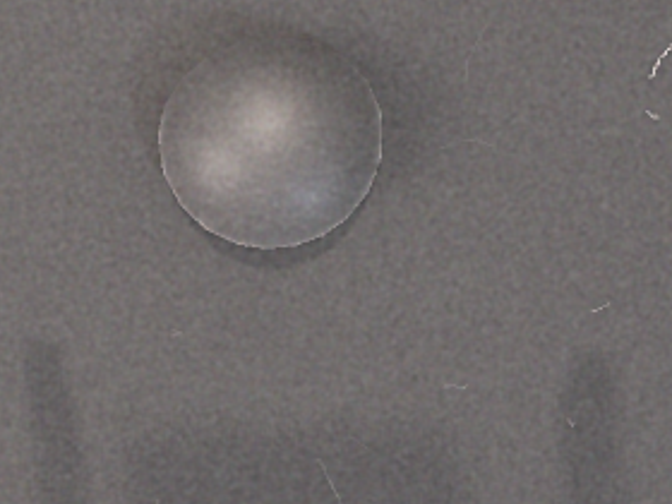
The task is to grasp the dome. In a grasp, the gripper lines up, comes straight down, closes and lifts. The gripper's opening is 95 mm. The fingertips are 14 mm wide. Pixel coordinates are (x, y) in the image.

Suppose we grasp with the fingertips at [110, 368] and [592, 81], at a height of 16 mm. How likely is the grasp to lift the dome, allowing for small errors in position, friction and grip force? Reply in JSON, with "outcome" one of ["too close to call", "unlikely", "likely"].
{"outcome": "unlikely"}
